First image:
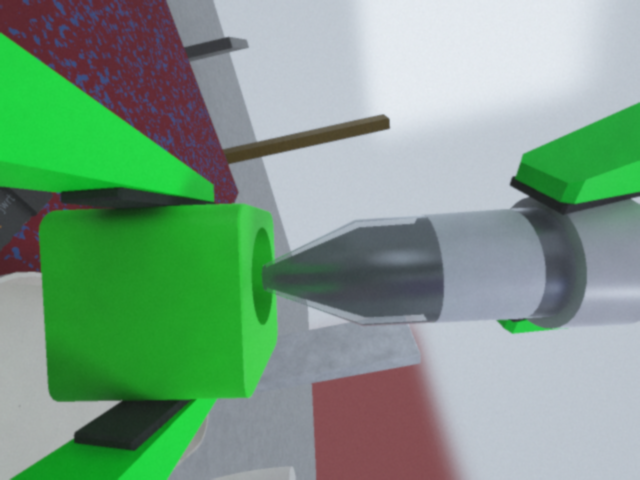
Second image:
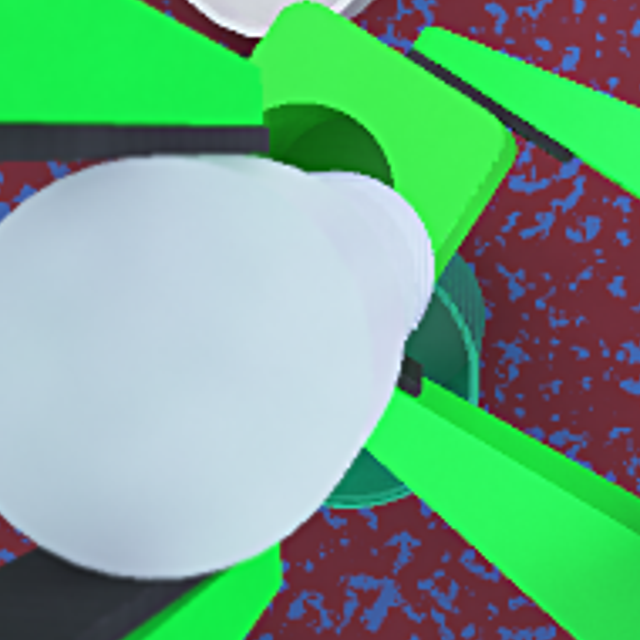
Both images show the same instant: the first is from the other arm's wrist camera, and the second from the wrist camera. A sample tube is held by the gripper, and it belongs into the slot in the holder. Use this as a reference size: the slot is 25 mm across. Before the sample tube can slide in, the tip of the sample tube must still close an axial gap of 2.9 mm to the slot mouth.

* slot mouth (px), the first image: (264, 275)
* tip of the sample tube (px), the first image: (264, 277)
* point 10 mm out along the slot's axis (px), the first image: (302, 273)
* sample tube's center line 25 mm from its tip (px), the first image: (379, 270)
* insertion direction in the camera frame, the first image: [-1.00, 0.04, 0.03]
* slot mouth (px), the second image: (301, 193)
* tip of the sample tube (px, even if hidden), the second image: (368, 250)
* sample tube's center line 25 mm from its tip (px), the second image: (324, 275)
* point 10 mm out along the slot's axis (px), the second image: (281, 194)
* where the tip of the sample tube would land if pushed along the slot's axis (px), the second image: (372, 249)
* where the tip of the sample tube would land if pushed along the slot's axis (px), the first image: (251, 277)
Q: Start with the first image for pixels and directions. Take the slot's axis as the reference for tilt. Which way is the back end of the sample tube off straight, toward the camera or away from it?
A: Toward the camera, by 2°.
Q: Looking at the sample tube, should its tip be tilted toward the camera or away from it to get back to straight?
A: toward
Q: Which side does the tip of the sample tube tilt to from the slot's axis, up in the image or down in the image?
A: down
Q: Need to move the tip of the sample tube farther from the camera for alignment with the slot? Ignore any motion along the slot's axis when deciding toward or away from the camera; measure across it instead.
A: yes
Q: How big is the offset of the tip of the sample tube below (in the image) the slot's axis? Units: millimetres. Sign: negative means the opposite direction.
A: 0.6
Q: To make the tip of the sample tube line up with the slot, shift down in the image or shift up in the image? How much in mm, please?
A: 0.6 mm up
